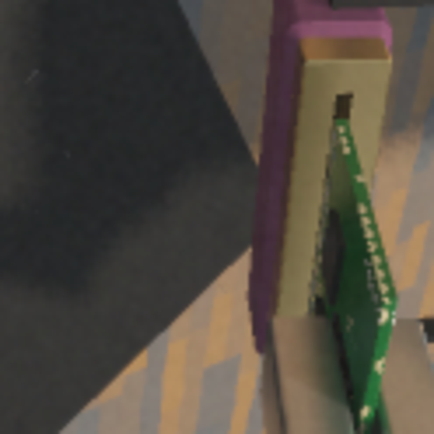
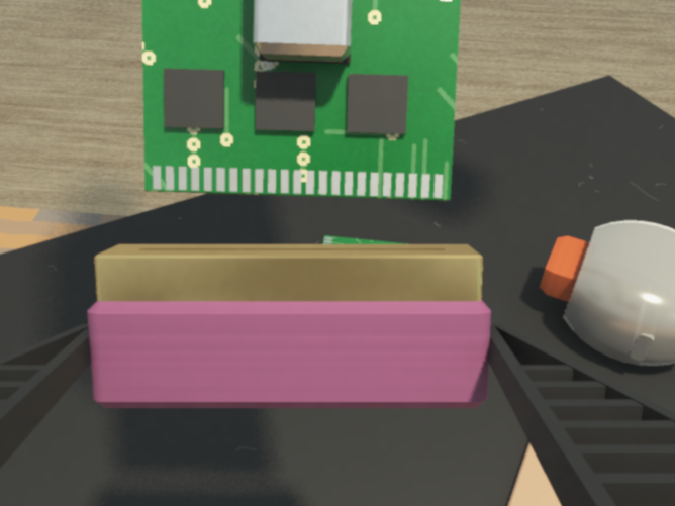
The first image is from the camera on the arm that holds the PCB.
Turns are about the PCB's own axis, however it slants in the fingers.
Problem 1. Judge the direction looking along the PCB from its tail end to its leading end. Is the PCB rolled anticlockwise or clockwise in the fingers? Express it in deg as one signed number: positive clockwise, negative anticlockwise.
0
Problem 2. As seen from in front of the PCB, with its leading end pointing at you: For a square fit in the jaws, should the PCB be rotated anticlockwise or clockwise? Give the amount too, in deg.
0°
